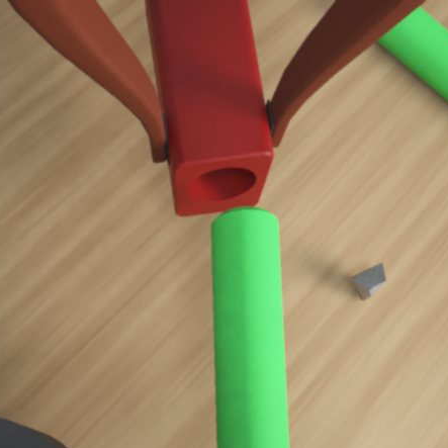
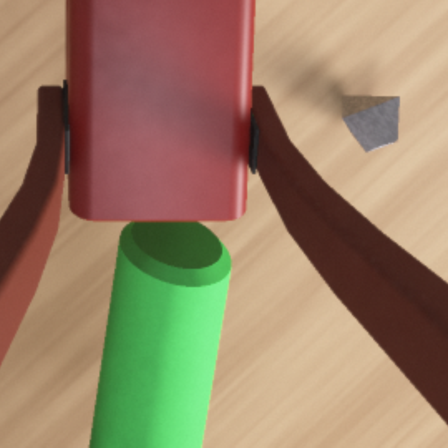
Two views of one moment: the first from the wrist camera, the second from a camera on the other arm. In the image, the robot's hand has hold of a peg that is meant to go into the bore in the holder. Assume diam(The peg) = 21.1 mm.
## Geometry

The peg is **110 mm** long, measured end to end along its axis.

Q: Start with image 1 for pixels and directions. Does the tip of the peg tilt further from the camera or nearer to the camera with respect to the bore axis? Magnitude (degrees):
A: Further, 3.4°
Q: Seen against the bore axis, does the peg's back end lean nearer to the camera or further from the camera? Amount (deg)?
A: Nearer, 3.4°
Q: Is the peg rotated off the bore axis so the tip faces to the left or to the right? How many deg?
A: Right, 6.6°
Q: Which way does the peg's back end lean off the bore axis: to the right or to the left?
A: Left
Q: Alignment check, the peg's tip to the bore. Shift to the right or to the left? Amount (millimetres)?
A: Left, 5 mm
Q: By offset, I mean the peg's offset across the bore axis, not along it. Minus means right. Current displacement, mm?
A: -5 mm
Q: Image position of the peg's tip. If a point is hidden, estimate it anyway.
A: [244, 218]
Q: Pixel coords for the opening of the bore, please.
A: [221, 185]
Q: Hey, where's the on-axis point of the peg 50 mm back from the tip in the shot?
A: [249, 376]
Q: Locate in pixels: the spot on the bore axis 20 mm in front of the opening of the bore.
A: [231, 244]
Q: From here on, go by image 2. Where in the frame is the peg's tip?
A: [176, 239]
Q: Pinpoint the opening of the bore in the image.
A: [149, 168]
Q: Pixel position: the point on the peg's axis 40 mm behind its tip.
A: [147, 429]
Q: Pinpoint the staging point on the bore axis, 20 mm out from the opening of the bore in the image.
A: [147, 264]
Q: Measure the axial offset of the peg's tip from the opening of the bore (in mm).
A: 13 mm
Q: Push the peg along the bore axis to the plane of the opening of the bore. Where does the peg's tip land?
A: [178, 175]
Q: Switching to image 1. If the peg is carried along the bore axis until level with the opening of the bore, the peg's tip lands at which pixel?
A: [237, 180]
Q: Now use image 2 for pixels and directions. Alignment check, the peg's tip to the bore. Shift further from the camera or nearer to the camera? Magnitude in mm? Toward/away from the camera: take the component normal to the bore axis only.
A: Further, 2 mm
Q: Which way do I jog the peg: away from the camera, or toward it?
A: away
